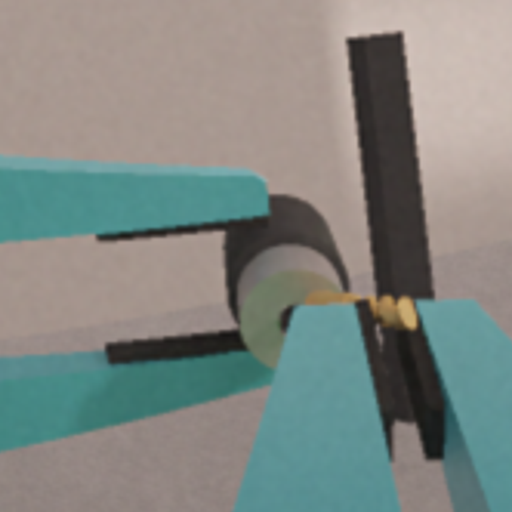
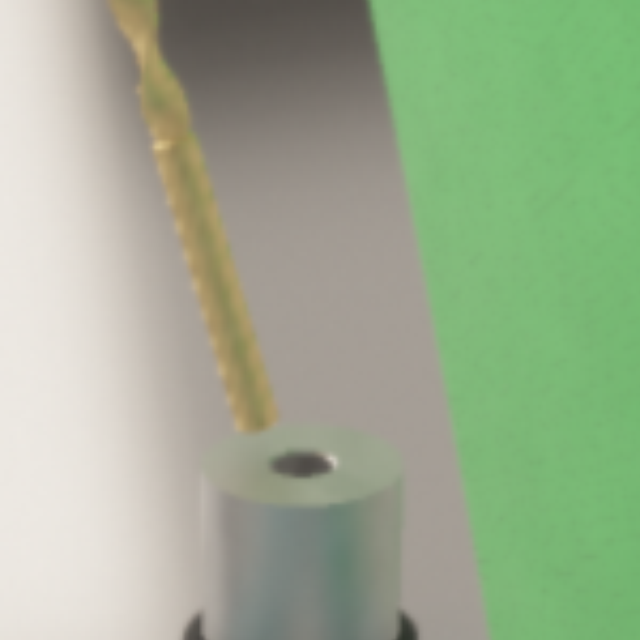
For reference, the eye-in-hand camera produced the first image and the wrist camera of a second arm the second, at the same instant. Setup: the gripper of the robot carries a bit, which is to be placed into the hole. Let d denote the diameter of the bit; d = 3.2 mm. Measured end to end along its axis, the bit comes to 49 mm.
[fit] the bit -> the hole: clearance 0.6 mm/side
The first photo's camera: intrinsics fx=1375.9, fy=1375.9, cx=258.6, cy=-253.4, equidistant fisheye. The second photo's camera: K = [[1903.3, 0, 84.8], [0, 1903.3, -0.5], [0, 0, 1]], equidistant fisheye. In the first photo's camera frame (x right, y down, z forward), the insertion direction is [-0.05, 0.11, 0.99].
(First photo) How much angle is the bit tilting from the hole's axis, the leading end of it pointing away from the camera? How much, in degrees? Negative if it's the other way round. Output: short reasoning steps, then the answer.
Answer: Leading end at (317, 303)
30 mm back along its center line: (365, 309)
If it were straight, that would be at (341, 380)
The difference has a component of 58.9 px nearer to the camera
At about 8.38 px/mm, that's 58.9 / 8.38 = 7.0 mm
Its rear end leans asin(7.0 / 30) = 13° that way, so its leading end points further from the camera
Answer: 13

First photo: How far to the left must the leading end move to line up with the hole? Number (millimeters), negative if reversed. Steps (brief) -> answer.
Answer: Leading end at (317, 303), hole at (295, 321)
Gap along the axis ≈ 1.8 mm
Pushed straight in, it lands at (316, 299)
Its miss has a component of 25.5 px to the right
Scale that way ≈ 7.61 px/mm
Offset = 25.5 / 7.61 = 3.4 mm
Answer: 3.4

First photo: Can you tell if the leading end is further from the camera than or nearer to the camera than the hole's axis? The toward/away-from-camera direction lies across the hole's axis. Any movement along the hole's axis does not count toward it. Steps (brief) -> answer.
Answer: The first photo: leading end at (317, 303), hole at (295, 321)
The second photo: leading end at (259, 426), hole at (302, 463)
Let g be the gap along the axis, d the offset away from the first photo's camera, and s the offset to the right in the first photo
s ≈ 3.4 mm
In the first photo it looks -1.7 mm out along the axis: 0.31 g + 0.95 d - 0.03 s = -1.7
In the second photo it looks 2.7 mm out along the axis: 0.92 g + 0.11 d + 0.39 s = 2.7
Solving: g = 1.8 mm, d = -2.3 mm
Answer: Nearer

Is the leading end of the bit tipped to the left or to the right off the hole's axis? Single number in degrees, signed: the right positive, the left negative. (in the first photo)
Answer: -9
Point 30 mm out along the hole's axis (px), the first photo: (314, 400)
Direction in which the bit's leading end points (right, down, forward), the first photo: [-0.13, 0.37, 0.92]
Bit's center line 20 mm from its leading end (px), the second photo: (182, 167)
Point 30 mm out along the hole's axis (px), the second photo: (300, 52)
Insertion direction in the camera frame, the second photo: [0.03, 0.99, 0.17]
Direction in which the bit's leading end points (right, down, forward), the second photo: [0.29, 0.96, 0.05]
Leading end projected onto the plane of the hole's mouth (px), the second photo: (259, 449)

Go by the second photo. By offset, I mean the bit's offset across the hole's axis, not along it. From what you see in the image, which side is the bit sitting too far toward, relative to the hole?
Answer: The left

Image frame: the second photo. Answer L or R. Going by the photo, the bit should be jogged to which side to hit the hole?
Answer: R

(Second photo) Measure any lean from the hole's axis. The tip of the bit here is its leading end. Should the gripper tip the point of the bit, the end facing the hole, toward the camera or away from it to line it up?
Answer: Away from it

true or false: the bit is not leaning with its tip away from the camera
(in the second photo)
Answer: true
